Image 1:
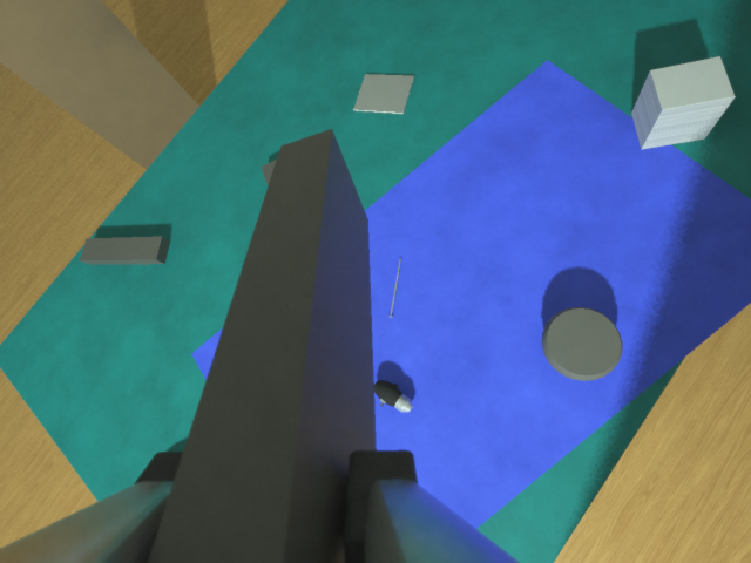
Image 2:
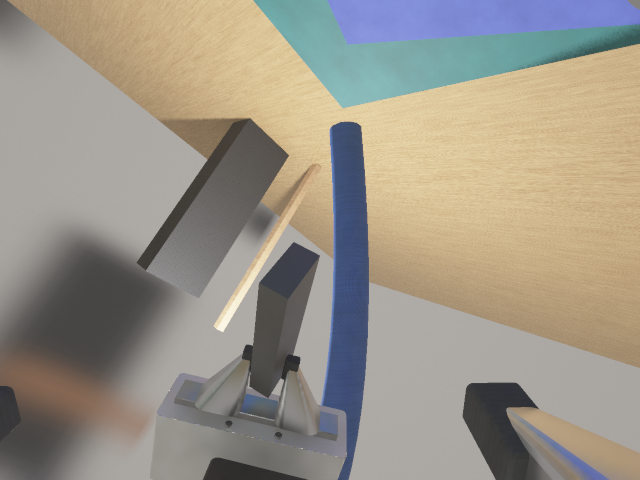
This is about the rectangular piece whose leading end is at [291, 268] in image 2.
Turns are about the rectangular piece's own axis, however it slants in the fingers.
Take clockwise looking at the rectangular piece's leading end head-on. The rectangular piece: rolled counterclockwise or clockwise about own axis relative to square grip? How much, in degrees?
clockwise, 19 degrees

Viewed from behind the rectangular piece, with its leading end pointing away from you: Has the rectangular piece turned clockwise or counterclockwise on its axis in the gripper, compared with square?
counterclockwise

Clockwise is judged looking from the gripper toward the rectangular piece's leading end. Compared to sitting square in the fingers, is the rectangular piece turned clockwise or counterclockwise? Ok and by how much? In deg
counterclockwise, 19 degrees

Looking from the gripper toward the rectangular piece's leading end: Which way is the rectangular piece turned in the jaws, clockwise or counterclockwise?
counterclockwise
